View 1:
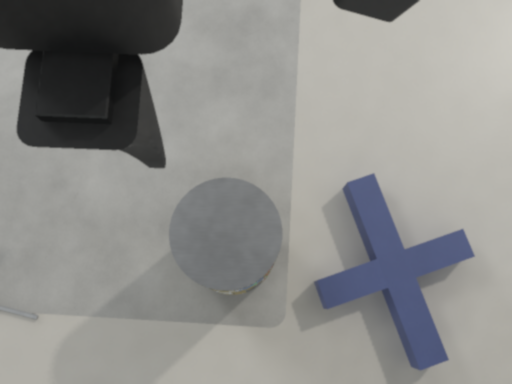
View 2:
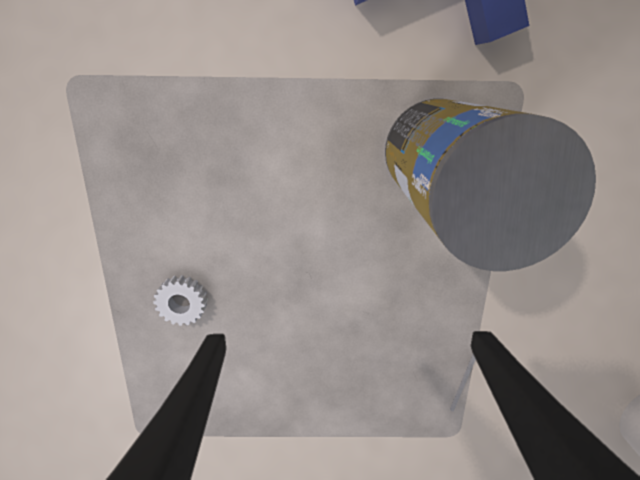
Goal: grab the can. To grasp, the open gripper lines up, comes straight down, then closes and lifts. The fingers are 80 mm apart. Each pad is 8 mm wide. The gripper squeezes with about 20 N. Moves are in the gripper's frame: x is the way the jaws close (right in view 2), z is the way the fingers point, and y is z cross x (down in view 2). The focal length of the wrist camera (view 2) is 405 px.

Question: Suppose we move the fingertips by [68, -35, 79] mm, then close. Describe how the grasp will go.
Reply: It's held firmly, and lifts cleanly.

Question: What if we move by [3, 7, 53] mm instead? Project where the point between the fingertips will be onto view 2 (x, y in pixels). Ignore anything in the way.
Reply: [346, 281]

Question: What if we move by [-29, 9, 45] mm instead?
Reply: [275, 296]

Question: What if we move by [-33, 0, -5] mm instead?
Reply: [245, 350]

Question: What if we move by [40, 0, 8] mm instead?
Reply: [463, 325]
